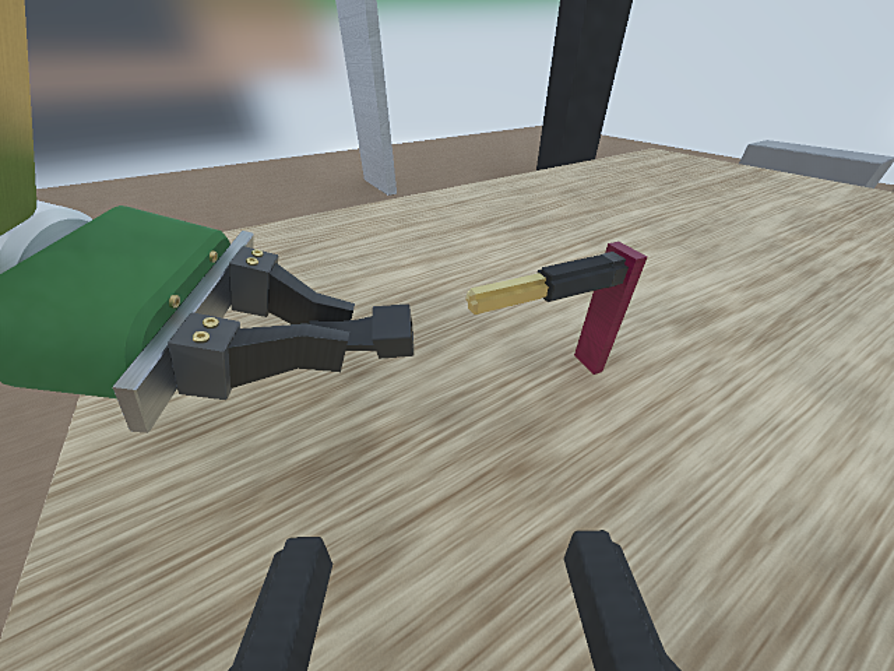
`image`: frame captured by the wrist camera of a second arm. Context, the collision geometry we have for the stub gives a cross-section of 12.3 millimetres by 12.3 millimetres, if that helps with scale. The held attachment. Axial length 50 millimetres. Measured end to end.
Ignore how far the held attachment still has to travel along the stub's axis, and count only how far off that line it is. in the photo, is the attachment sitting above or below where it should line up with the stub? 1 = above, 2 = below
2

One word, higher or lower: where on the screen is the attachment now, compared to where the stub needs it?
lower

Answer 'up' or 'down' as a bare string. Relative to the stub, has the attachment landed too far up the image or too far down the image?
down

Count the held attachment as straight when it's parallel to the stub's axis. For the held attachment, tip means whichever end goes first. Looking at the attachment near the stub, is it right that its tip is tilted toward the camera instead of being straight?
Yes

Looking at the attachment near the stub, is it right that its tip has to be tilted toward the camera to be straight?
No

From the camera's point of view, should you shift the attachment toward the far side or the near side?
The near side

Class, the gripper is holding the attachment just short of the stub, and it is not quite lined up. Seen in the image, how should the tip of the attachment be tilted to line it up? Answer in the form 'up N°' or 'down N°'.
up 9°

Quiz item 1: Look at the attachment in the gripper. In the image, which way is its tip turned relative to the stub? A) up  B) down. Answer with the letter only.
B
